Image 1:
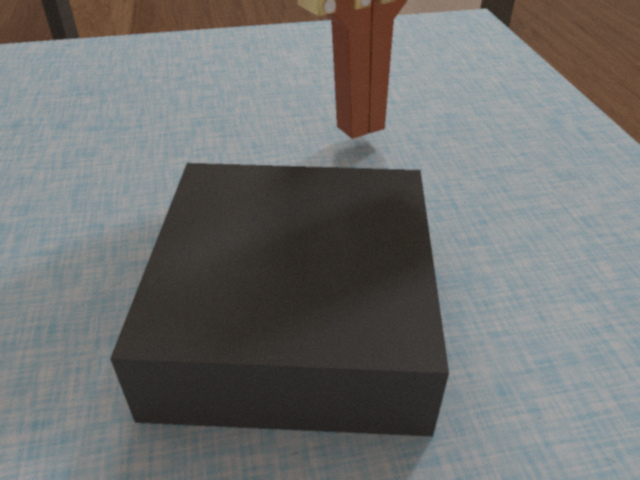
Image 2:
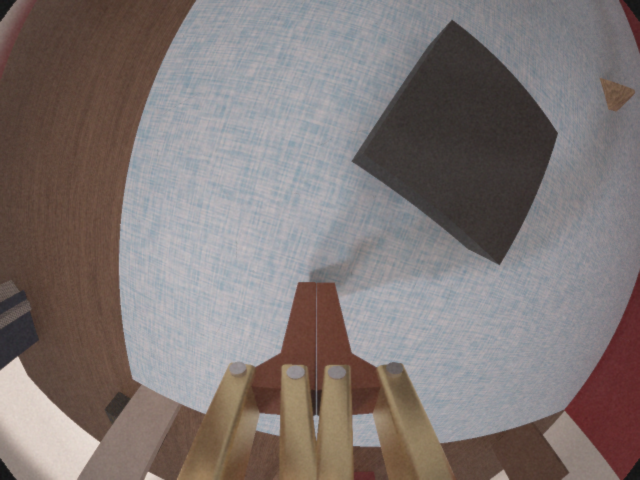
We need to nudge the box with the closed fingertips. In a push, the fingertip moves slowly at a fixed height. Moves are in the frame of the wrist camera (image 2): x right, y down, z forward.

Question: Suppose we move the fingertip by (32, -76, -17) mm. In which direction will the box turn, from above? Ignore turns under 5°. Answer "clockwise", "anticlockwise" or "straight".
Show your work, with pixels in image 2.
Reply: The push goes from (316, 294) to (389, 125).
In image 2, it goes mostly up.
The center of mass is at (471, 140). Projected to the push's height, it's at (464, 141).
The push's line passes left of the center of mass.
Pushing up, left of the center of mass, turns it clockwise.
Answer: clockwise

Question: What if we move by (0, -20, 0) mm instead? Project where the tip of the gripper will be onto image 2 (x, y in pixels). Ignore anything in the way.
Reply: (316, 251)

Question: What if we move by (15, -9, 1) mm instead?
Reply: (348, 274)

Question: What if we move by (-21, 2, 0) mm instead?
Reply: (272, 299)

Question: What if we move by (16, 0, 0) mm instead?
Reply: (349, 294)
